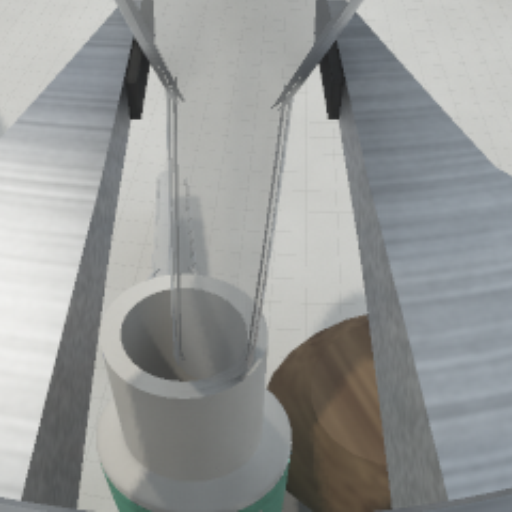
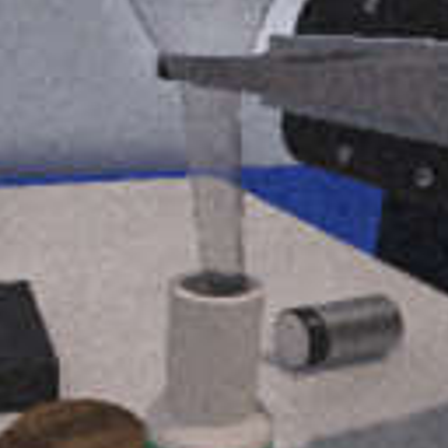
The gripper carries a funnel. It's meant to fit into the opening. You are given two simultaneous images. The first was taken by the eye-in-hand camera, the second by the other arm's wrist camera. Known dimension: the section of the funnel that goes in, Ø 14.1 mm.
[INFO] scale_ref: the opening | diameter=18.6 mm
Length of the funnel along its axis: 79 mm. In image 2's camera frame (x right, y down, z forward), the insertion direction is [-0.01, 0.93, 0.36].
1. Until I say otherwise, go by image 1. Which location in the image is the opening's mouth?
[183, 332]

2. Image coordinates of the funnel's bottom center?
[214, 352]

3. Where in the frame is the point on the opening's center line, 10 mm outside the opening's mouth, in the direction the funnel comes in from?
[180, 296]

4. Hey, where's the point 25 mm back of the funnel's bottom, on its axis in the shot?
[221, 236]

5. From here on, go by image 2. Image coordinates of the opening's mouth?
[216, 285]

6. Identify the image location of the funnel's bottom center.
[223, 273]

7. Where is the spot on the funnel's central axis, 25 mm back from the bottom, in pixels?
[216, 180]

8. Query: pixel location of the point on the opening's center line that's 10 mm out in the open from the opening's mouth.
[218, 247]

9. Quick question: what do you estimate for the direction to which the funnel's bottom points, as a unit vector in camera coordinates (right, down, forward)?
[0.11, 0.93, 0.35]

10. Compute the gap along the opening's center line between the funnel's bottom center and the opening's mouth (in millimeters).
1.0

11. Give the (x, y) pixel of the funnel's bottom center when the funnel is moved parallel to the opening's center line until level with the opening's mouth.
[223, 277]

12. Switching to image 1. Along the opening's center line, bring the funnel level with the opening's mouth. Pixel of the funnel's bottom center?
[214, 356]

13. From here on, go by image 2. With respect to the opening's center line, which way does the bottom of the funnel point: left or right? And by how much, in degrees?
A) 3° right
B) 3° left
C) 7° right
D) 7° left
C

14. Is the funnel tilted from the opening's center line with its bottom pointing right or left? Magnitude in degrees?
7° right

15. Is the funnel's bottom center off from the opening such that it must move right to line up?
no

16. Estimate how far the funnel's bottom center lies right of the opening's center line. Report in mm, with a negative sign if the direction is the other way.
1.7

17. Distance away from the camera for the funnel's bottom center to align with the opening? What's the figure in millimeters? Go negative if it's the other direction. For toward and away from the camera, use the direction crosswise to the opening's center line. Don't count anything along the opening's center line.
-6.1
